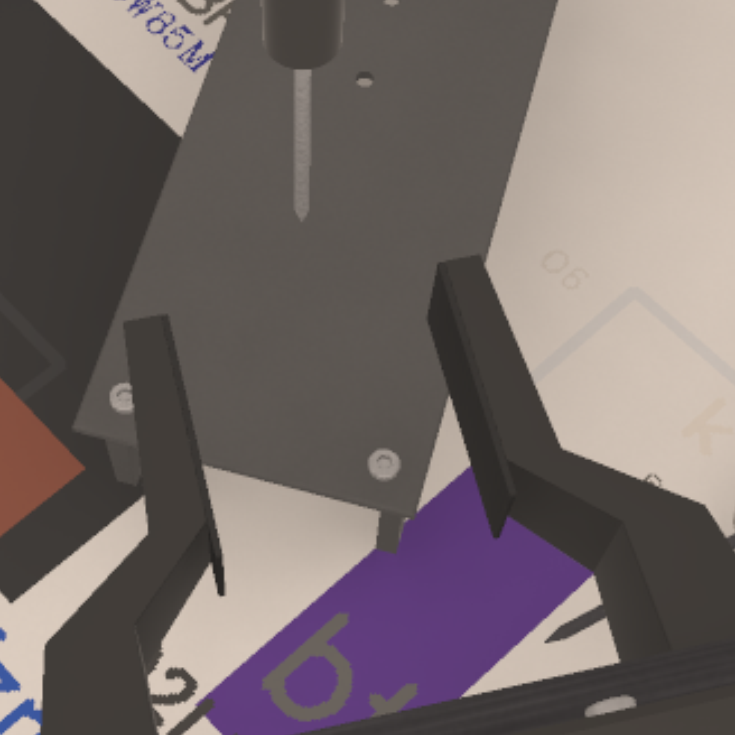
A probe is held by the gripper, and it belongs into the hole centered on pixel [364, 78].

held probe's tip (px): (301, 220)
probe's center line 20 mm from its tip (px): (302, 128)
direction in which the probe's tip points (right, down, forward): [0.00, 0.37, 0.93]
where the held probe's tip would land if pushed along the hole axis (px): (301, 238)
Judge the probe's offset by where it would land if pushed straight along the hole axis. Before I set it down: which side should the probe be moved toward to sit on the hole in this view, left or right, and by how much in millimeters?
Right, 8.1 millimeters
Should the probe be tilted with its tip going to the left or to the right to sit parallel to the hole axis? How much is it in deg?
right, 0.3°
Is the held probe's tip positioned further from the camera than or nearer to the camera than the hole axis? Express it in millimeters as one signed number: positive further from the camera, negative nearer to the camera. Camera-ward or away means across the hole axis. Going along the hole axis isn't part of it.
-26.8
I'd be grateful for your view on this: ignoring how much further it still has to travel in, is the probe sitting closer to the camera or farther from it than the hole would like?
closer
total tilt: 0.3°
